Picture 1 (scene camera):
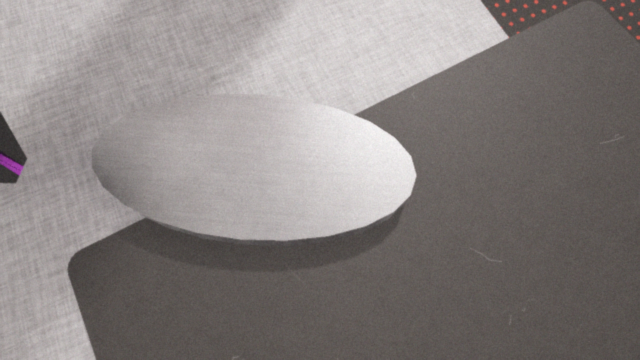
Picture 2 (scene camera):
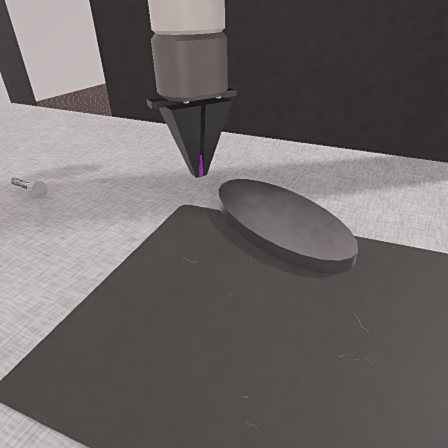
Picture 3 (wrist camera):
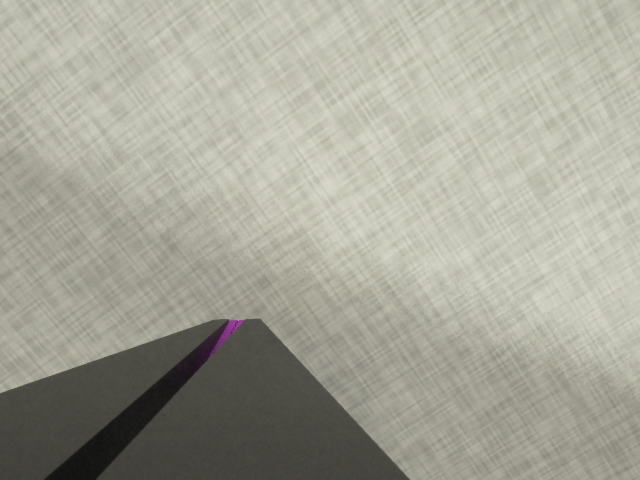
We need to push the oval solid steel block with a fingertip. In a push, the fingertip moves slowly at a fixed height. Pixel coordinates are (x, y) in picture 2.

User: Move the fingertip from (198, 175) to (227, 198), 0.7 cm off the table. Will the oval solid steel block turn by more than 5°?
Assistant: No.
